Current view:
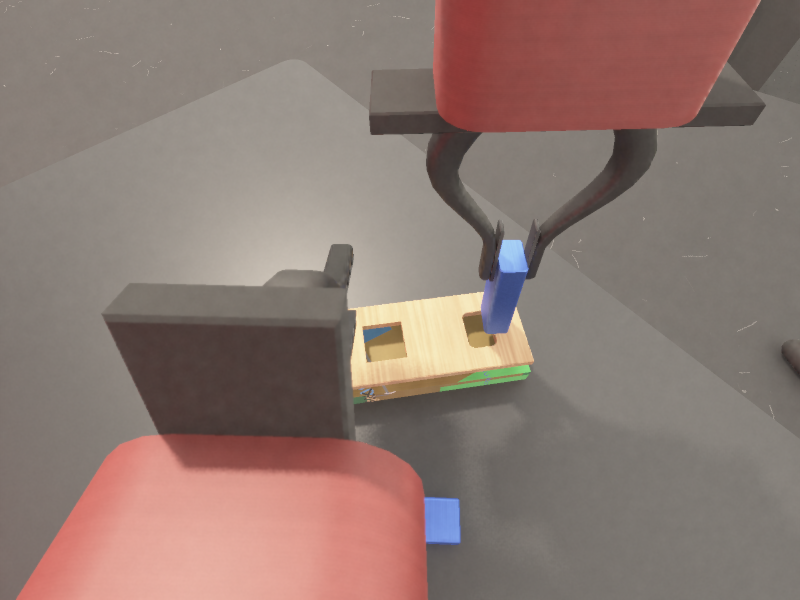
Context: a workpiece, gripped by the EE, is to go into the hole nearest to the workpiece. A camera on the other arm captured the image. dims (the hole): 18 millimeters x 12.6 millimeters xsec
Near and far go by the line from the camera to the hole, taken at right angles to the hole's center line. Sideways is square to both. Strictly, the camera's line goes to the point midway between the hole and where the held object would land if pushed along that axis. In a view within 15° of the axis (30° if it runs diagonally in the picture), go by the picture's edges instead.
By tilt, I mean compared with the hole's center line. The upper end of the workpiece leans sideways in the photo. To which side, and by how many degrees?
Left, 4°

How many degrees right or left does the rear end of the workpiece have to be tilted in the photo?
4° right.

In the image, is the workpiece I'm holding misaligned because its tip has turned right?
Yes

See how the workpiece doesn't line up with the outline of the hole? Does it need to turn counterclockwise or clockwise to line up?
counterclockwise

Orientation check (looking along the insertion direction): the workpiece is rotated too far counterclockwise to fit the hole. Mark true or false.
False

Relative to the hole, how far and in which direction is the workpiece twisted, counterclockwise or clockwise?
It's twisted 8° clockwise.

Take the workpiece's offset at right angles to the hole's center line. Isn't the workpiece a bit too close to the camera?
No

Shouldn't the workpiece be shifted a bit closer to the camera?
Yes

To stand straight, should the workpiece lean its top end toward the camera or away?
toward

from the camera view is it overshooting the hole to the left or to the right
to the right

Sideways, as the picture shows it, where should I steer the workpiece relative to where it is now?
Further left
